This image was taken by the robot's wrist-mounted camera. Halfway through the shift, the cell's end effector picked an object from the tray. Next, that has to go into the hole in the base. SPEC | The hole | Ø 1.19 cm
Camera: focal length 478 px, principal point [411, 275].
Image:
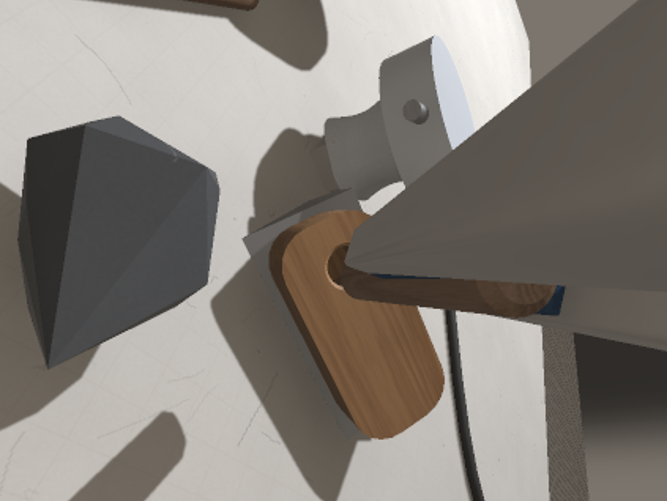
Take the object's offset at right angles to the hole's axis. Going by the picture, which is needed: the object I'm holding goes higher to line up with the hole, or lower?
higher

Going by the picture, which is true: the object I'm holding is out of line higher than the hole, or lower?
lower

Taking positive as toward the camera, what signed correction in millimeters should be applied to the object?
-4 mm

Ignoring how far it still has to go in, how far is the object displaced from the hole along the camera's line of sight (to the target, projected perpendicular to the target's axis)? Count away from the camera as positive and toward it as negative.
-4 mm

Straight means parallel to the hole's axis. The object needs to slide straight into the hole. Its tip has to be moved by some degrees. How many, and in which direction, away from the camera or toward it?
9 degrees, toward the camera.

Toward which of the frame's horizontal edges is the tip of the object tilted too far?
Toward the bottom edge
